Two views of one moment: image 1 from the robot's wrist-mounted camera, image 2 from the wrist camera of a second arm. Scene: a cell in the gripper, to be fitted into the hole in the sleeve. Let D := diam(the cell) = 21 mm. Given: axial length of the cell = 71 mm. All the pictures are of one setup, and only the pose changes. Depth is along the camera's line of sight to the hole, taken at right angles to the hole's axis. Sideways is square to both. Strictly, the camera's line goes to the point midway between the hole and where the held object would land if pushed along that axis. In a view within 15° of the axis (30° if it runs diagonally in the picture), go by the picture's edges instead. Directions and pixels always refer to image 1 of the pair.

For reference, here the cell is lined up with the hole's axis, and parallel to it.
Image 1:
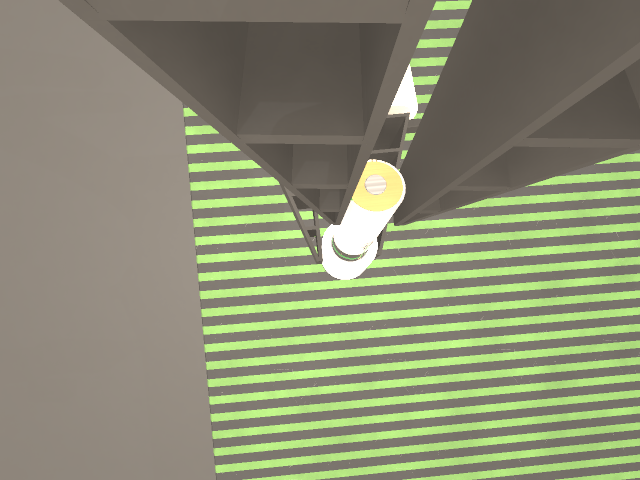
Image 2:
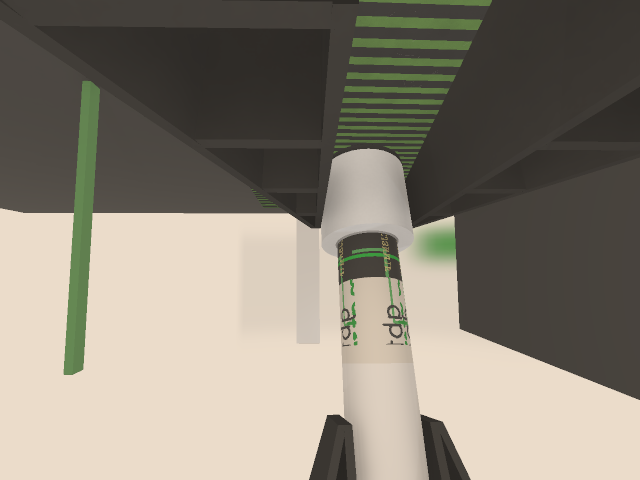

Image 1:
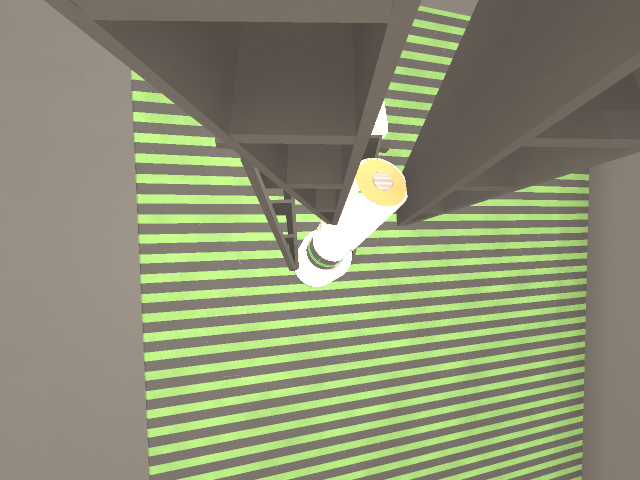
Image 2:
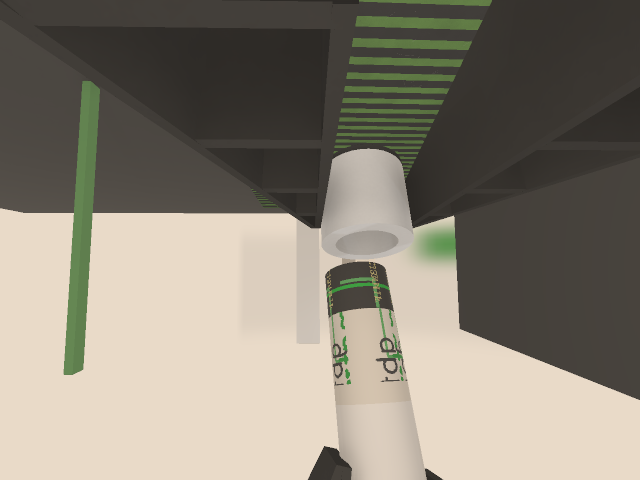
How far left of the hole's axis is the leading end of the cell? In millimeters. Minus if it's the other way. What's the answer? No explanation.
4.3
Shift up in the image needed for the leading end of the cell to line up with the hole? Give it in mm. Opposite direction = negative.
2.2
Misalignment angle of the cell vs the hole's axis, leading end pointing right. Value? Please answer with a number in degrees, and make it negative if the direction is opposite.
-2
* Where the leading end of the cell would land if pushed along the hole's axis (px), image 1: (319, 256)
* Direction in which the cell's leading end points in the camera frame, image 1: [-0.25, 0.37, 0.89]
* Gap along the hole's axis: 10.4 mm

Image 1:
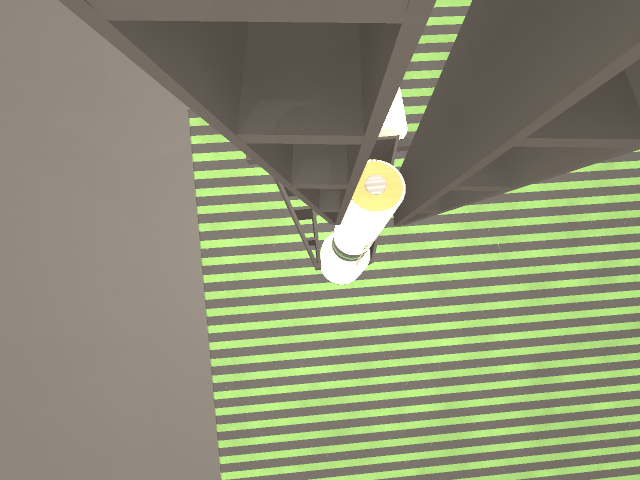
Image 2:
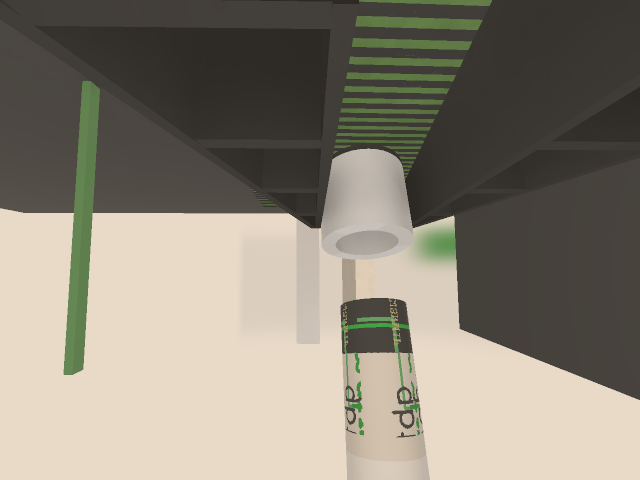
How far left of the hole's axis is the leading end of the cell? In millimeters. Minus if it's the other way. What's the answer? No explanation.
-0.1
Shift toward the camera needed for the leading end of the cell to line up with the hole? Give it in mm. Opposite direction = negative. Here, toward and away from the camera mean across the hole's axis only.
0.3
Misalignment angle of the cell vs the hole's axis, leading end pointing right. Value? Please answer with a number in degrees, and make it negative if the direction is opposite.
0
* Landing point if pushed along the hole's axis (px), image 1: (345, 253)
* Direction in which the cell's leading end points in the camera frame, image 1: [0.00, 0.28, 0.96]
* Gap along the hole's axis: 21.5 mm

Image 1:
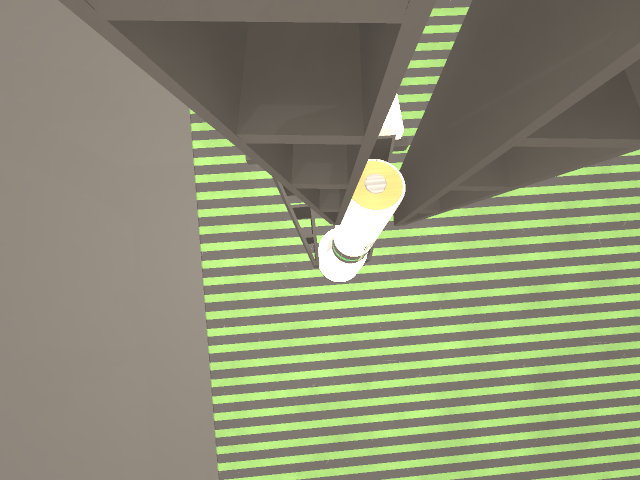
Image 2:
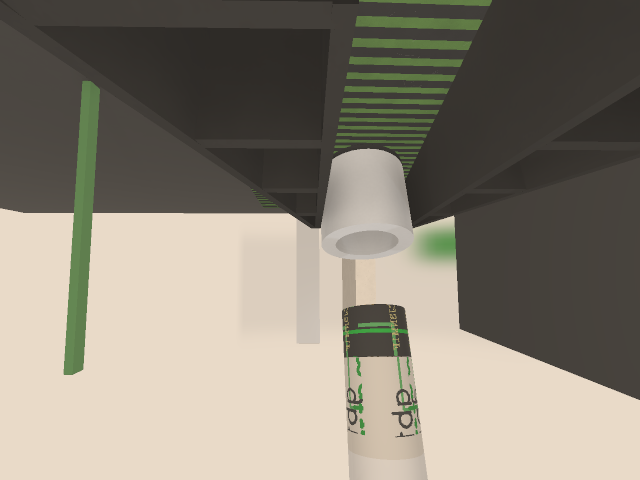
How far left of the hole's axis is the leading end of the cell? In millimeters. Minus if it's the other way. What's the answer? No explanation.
-3.0
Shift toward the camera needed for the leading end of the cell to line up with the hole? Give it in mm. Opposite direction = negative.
-3.3
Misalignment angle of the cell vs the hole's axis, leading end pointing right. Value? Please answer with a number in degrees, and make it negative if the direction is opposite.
0
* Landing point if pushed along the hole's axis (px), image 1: (345, 256)
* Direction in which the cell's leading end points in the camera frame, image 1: [0.00, 0.31, 0.95]
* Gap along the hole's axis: 22.4 mm

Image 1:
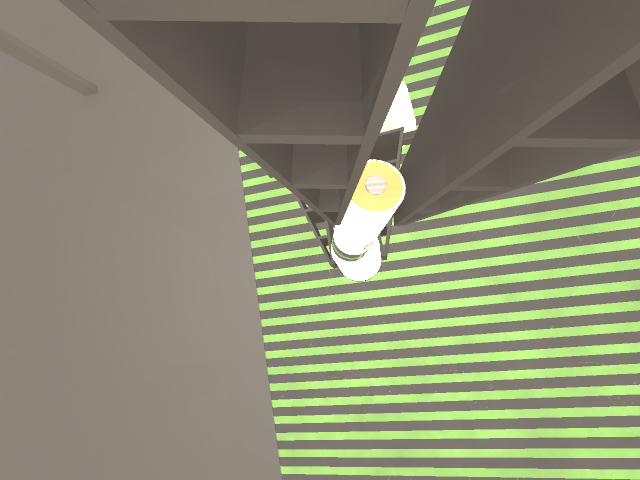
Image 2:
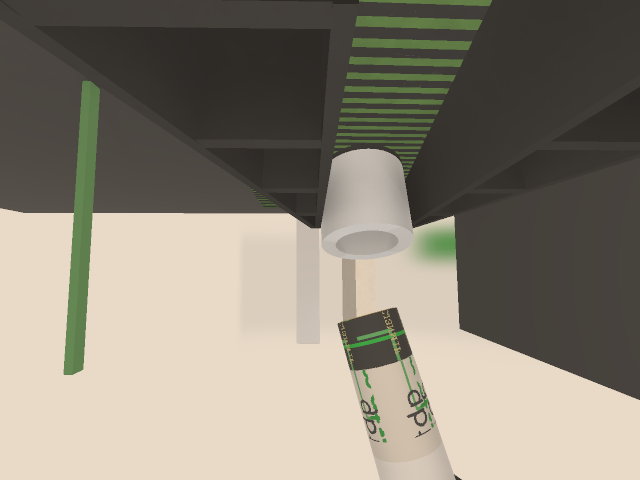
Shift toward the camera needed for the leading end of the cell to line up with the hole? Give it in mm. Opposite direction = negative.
-5.6
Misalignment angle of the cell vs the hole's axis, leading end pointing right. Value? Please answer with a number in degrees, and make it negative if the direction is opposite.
-13
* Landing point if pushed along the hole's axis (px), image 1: (354, 256)
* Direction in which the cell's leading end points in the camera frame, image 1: [0.00, 0.28, 0.96]
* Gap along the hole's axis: 23.9 mm

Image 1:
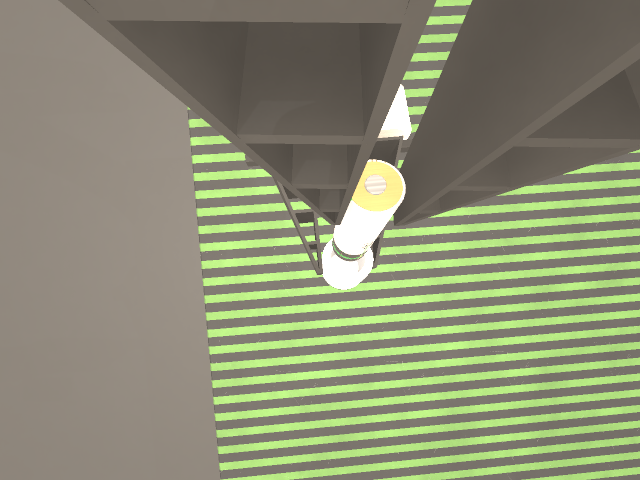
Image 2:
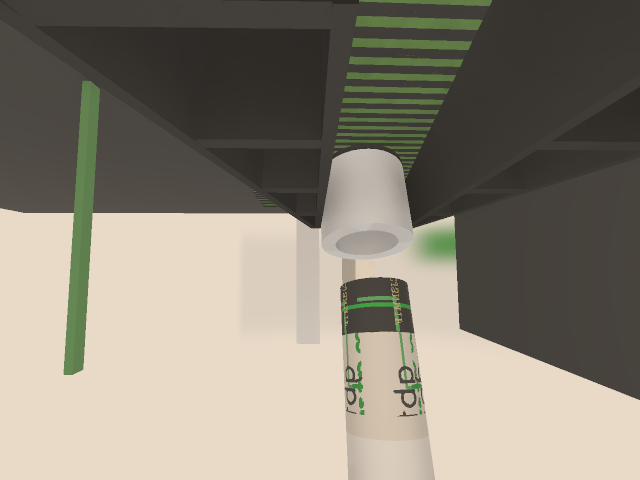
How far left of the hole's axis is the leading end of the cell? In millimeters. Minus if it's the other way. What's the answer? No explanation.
2.5
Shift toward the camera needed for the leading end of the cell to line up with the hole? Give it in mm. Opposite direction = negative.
3.8
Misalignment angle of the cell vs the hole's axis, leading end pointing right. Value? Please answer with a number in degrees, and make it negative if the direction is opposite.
0
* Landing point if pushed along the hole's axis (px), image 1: (346, 251)
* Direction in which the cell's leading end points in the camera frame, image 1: [0.00, 0.28, 0.96]
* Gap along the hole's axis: 16.5 mm
